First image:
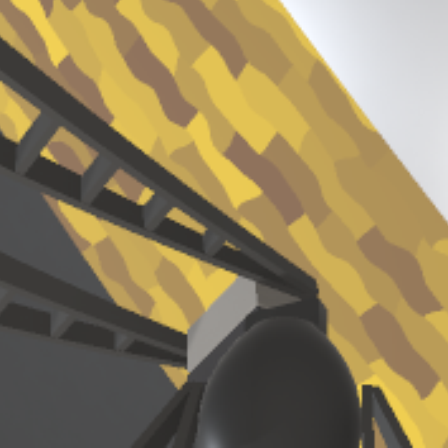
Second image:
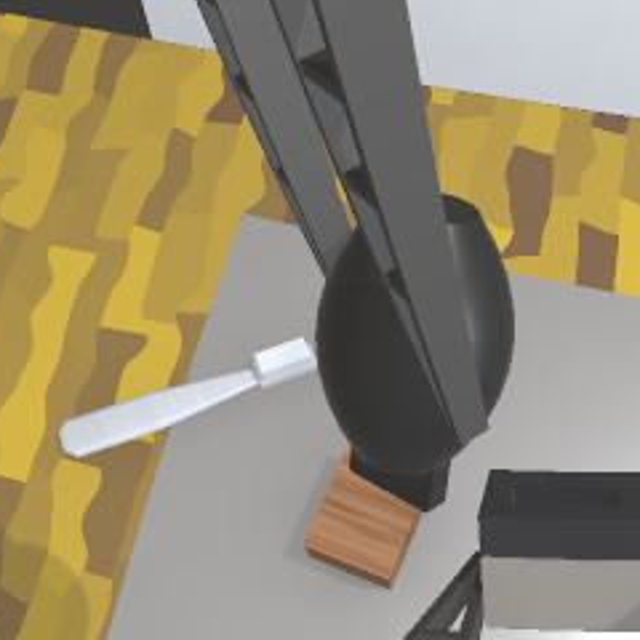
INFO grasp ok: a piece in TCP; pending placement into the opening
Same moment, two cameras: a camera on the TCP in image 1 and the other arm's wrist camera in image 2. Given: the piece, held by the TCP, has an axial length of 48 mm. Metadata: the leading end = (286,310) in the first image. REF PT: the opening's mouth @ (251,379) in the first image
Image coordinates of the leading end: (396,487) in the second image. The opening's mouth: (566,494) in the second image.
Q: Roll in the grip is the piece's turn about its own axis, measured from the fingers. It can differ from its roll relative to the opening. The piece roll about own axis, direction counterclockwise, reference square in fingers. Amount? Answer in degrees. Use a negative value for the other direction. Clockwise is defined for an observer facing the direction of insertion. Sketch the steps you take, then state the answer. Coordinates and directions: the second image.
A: Across its leading end, its midline runs from (359,467) to (434,508)
Square in the fingers, that would run from (374,462) to (418,514)
So it's rolled about 24° counterclockwise
Final answer: +24
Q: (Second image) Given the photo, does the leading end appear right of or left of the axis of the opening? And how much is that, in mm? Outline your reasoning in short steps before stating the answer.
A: Leading end at (396,487), opening at (566,494)
Gap along the axis ≈ 6.1 mm
Pushed straight in, it lands at (399,519)
Its miss has a component of 168.5 px left
Scale that way ≈ 6.18 px/mm
Offset = 168.5 / 6.18 = 27.3 mm
Final answer: left, 27.3 mm
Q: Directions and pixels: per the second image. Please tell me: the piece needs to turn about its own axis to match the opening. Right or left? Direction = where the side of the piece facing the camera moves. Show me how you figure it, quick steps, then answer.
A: Across its leading end, its midline runs from (359,467) to (434,508)
Matched to the opening, that would run from (348,477) to (443,497)
So it's rolled about 28° left
Final answer: right
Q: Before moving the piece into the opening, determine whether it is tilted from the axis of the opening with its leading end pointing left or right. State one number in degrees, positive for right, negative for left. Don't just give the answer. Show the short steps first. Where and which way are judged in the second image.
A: Leading end at (396,487)
20 mm back along its center line: (408,379)
If it were straight, that would be at (386,375)
The difference has a component of 22.3 px right
At about 6.6 px/mm, that's 22.3 / 6.6 = 3.4 mm
Its back end leans asin(3.4 / 20) = 10° that way, so its leading end points left
Final answer: -10
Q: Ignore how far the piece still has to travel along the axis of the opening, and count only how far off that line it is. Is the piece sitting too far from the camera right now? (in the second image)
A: No
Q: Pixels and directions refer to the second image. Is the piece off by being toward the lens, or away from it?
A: Toward the lens, 5.9 mm.
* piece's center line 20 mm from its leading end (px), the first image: (282,391)
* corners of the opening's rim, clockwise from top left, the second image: (514,484), (620,486), (619,504), (510,502)
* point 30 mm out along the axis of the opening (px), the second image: (562,331)
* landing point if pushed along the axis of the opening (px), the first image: (284,290)
